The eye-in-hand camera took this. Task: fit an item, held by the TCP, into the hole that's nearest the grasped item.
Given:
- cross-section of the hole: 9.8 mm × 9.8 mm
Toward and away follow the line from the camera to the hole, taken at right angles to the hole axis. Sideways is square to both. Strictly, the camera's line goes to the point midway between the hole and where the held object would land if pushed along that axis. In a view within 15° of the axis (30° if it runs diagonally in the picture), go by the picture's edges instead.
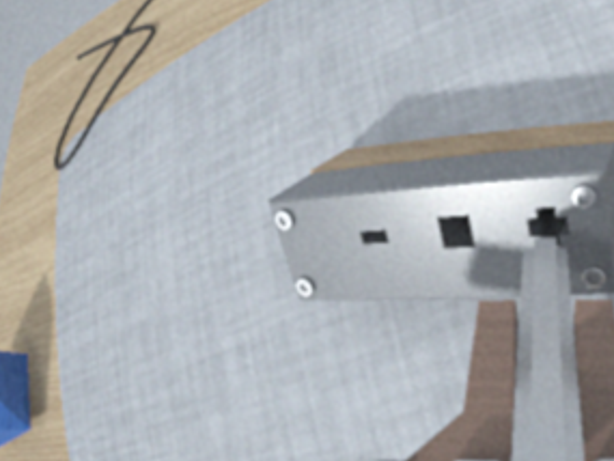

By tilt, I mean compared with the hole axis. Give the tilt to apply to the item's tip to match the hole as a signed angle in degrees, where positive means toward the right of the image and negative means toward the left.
+11°
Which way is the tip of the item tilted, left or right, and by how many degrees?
Left, 11 degrees
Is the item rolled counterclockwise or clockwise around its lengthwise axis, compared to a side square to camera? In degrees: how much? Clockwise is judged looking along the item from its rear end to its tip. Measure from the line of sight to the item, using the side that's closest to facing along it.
0 degrees
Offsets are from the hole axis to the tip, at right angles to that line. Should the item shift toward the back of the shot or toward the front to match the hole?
Toward the front
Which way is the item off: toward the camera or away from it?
Away from the camera, 2.6 mm.
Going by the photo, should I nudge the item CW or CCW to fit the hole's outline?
Nudge it 8° CCW.
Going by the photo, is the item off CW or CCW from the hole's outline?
It's off 8° CW.
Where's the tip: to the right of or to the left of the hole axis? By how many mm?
Right, 2.4 mm
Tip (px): (545, 256)
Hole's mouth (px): (548, 226)
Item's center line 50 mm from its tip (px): (546, 404)
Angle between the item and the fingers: 38 degrees
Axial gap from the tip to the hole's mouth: 9.0 mm
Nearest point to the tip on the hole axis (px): (539, 242)
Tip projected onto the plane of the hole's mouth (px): (552, 240)
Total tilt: 12 degrees
